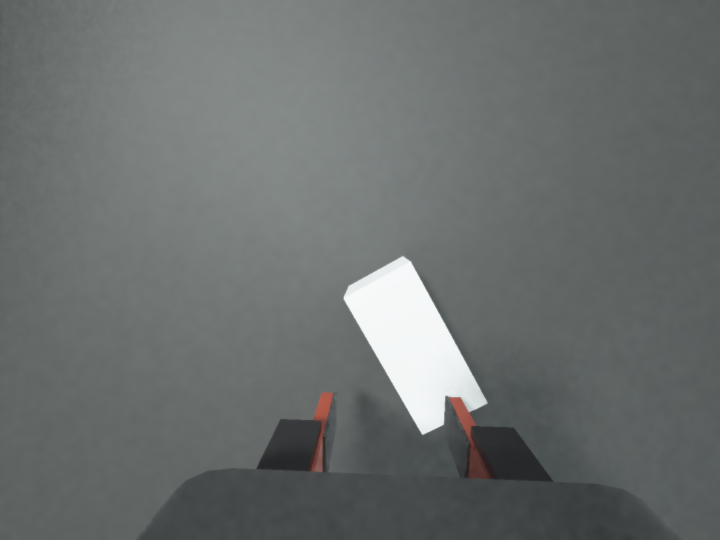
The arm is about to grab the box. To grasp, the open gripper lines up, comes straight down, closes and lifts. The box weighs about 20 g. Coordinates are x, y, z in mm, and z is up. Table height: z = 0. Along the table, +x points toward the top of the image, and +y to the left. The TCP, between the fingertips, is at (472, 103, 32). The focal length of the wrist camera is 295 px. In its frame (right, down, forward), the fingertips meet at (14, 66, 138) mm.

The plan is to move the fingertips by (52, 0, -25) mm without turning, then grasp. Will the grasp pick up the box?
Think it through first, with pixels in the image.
Open fingertips: (340, 290) and (435, 292)
Their height above the table: 7 mm
Way in: clear.
The fingers overlap it by 23 mm from their tips.
Width at the pads: 44 mm
Once gripped, the pads press on it about 10° from head-on.
Weight: about 20 g
Center of mass: (412, 339), 26 mm horizontally from the middle of where it's gripped
The pads can hold that.
Answer: Yes.
